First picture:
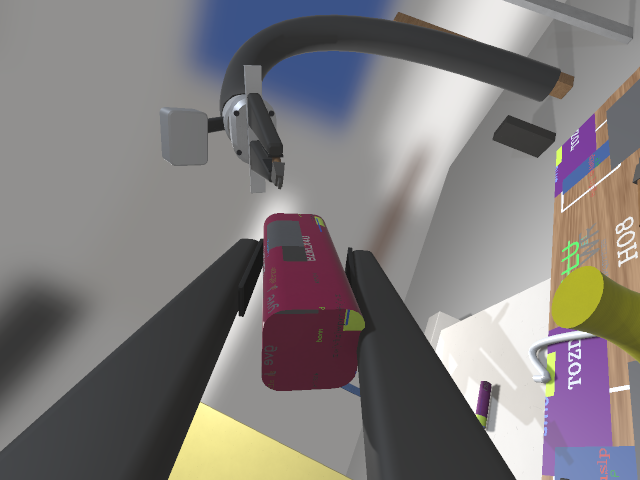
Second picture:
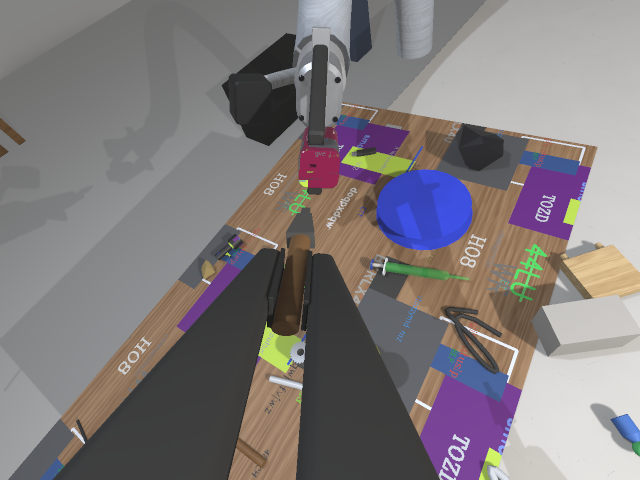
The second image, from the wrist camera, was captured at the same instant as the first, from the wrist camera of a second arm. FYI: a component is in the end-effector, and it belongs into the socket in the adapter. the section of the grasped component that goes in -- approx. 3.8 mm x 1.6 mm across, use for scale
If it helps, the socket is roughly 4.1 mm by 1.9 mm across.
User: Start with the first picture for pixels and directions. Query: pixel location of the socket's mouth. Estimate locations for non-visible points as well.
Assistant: (287,234)
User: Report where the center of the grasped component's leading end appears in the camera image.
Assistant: (280,185)
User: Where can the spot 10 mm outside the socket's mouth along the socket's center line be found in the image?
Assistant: (286,223)
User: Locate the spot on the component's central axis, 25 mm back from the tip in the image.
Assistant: (278,172)
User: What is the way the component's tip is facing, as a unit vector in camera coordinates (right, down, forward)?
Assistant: [0.15, 0.46, -0.88]
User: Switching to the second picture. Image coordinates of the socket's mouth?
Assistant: (312,165)
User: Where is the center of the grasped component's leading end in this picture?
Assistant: (306,208)
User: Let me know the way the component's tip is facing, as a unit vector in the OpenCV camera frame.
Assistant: [0.04, -0.52, 0.85]
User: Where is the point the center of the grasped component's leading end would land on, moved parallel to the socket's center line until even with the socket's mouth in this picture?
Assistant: (310,164)
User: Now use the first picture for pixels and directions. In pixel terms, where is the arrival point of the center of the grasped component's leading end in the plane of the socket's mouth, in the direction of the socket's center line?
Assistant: (286,231)
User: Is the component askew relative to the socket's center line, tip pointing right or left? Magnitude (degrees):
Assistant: 0 deg
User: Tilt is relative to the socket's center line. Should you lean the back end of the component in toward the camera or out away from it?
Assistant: away
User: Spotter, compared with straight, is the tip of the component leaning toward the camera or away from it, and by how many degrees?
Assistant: Away from the camera, 2°
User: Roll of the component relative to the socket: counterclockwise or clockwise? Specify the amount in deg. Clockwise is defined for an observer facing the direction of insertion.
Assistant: 4 deg counterclockwise
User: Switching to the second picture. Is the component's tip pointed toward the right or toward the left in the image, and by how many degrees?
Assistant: Toward the right, 2°
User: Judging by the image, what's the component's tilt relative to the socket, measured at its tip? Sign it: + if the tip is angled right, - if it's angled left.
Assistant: 2°
